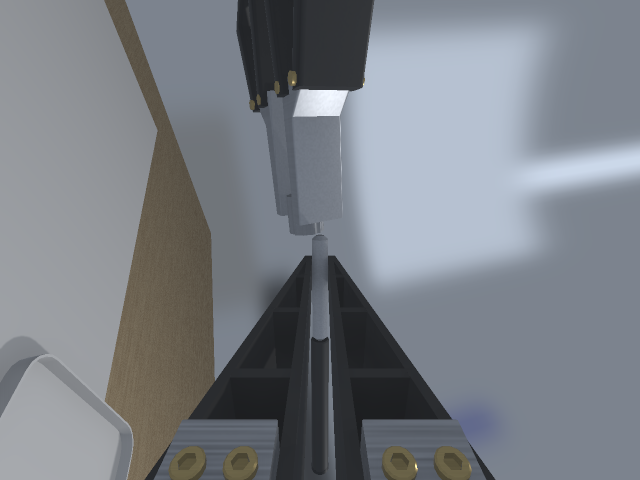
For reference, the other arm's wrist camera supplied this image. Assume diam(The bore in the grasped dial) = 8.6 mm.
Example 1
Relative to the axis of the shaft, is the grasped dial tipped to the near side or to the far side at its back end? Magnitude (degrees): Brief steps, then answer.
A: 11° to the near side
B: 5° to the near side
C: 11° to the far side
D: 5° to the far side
If it were straight, the grasped dial would be seen about 80° from end-on
It's seen about 75° from end-on
Its back end leans 80 - 75 = 5° to the near side, so its leading end points to the far side
Final answer: B
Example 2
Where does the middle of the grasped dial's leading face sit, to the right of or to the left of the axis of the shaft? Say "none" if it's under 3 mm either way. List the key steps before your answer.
Leading end at (306, 230), shaft at (320, 235)
Gap along the axis ≈ 2.6 mm
Pushed straight on, it lands at (306, 235)
Its miss has a component of 13.1 px left
Scale that way ≈ 1.97 px/mm
Offset = 13.1 / 1.97 = 6.6 mm
Final answer: left
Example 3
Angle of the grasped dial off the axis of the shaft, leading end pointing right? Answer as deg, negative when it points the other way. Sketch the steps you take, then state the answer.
Leading end at (306, 230)
10 mm back along its center line: (305, 211)
If it were straight, that would be at (306, 210)
The difference has a component of 1.4 px left
At about 2.02 px/mm, that's 1.4 / 2.02 = 0.7 mm
Its back end leans asin(0.7 / 10) = 4° that way, so its leading end points right
Final answer: 4
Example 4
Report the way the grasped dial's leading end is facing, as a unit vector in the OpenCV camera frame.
[0.07, 0.95, 0.30]
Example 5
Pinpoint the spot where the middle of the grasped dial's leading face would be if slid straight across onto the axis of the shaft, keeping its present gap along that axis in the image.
(320, 230)
